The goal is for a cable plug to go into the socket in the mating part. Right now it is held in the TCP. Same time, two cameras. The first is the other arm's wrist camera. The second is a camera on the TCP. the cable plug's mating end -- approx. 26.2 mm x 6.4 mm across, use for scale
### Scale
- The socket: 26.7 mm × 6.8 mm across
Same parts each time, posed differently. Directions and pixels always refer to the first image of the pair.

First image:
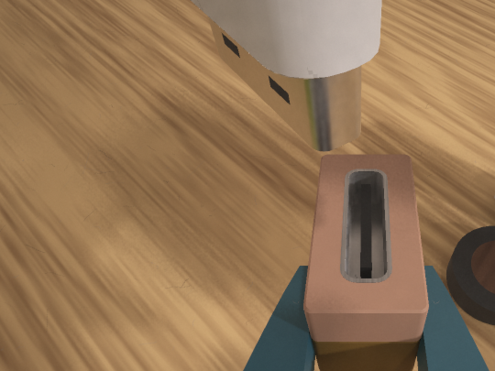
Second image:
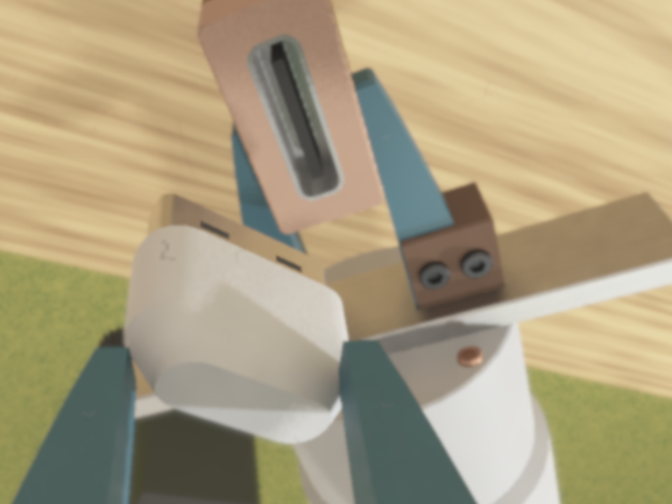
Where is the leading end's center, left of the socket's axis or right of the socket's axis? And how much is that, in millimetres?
left, 10.4 mm
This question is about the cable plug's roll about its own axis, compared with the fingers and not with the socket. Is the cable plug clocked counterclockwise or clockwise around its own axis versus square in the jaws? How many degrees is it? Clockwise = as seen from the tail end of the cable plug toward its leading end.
clockwise, 32°
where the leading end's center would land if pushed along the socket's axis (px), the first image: (307, 225)

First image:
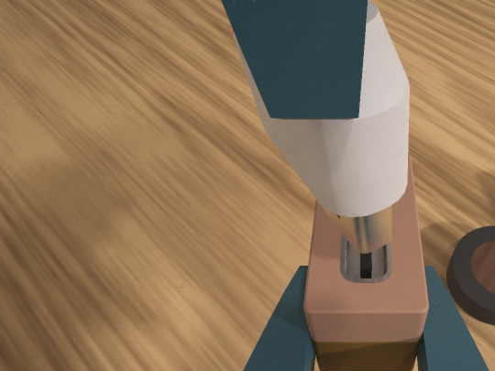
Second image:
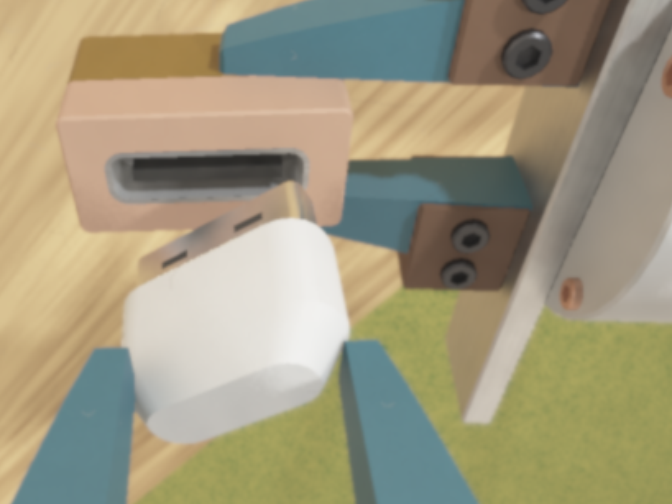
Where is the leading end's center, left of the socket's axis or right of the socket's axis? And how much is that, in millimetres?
left, 4.8 mm
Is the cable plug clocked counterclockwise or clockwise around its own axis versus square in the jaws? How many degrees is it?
counterclockwise, 31°
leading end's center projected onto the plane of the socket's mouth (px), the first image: (339, 225)

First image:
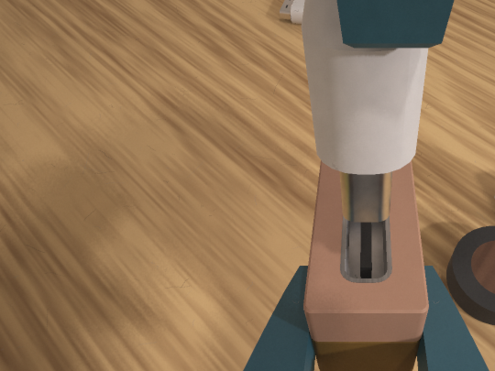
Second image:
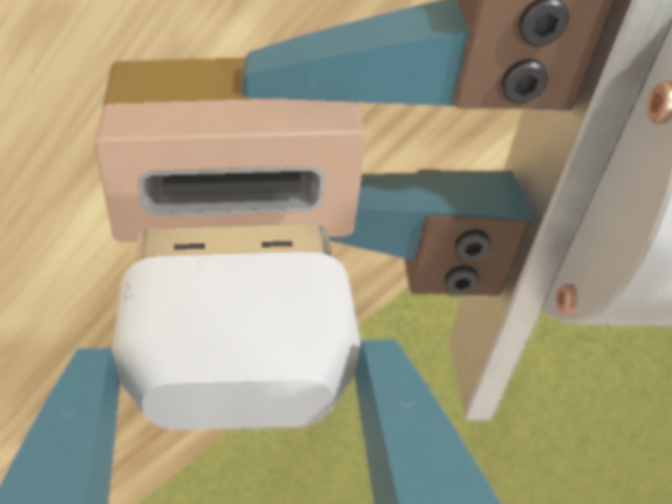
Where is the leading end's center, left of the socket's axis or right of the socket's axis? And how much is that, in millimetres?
0.0 mm
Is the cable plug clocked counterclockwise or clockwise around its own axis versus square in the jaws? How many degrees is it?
0°
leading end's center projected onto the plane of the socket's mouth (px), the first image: (366, 218)
